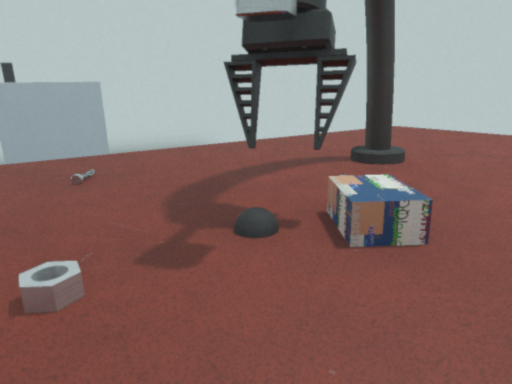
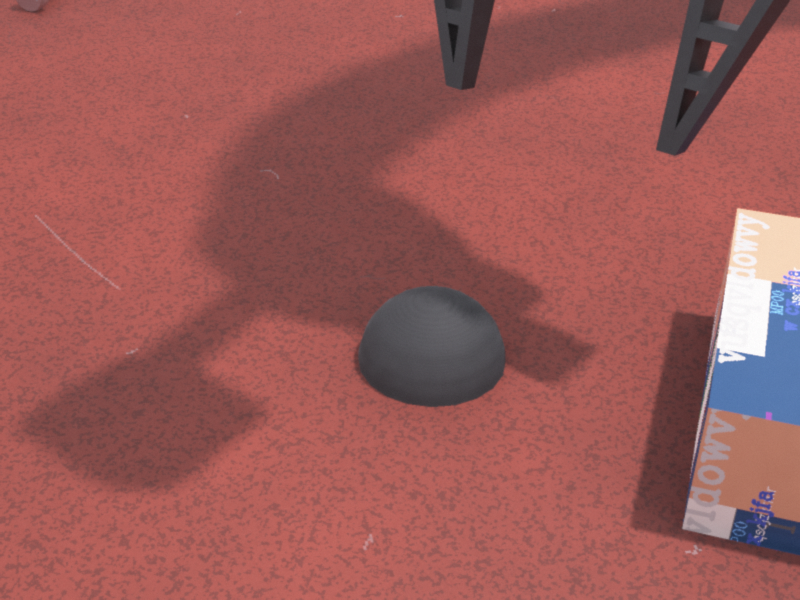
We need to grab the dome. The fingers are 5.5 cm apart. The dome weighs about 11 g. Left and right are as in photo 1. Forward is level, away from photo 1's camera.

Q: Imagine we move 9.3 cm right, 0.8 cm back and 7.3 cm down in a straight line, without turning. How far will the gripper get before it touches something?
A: About 5.4 cm
